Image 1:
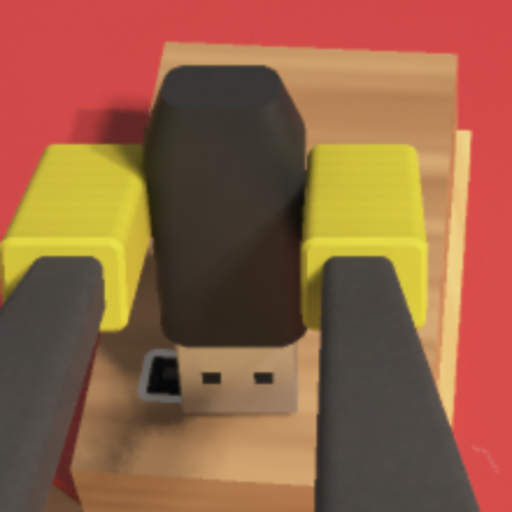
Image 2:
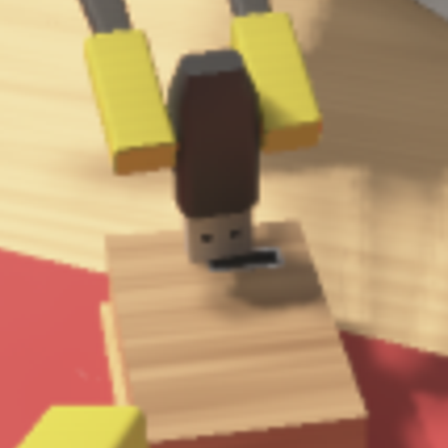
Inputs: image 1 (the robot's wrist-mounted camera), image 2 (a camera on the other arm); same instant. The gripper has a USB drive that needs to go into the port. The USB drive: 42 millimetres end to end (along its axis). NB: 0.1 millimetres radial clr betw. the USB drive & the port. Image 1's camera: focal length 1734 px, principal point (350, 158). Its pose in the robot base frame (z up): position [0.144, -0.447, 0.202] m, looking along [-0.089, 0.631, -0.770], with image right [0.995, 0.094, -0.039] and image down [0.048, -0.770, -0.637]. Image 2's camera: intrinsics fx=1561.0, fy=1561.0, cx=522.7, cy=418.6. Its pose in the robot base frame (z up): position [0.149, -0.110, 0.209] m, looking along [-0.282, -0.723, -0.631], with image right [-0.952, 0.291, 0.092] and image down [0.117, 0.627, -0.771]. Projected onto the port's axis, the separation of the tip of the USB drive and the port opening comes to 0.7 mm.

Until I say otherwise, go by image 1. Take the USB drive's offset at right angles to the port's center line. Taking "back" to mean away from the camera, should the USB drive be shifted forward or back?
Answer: back

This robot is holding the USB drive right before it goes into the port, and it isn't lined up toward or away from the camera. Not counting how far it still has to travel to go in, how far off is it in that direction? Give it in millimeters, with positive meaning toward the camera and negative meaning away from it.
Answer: +3.6 mm

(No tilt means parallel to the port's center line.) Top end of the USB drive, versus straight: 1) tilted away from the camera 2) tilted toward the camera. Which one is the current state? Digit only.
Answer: 1

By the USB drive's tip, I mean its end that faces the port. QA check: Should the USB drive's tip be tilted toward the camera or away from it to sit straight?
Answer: The tip should be tilted 8° away from the camera.

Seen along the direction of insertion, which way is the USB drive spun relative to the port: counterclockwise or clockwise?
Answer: It's spun counterclockwise.

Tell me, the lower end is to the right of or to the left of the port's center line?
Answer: right

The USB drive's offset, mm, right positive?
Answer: 3.2 mm

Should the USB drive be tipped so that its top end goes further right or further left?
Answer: left

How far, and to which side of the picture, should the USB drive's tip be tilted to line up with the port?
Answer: 4° to the right
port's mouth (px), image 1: (206, 378)
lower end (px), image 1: (241, 397)
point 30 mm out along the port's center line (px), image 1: (172, 203)
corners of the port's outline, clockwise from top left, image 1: (153, 356), (266, 362), (260, 400), (145, 393)
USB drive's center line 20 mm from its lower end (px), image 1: (232, 262)
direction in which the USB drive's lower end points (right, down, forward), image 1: [0.00, 0.75, 0.66]
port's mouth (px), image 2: (244, 259)
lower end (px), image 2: (219, 251)
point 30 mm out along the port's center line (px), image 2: (240, 113)
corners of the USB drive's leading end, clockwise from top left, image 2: (184, 248), (248, 237), (254, 253), (190, 264)
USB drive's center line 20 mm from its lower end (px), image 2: (216, 166)
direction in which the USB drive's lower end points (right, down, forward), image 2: [-0.11, 0.66, 0.74]
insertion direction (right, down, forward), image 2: [-0.09, 0.77, 0.63]
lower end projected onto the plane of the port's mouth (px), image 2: (219, 254)
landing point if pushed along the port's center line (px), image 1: (241, 401)
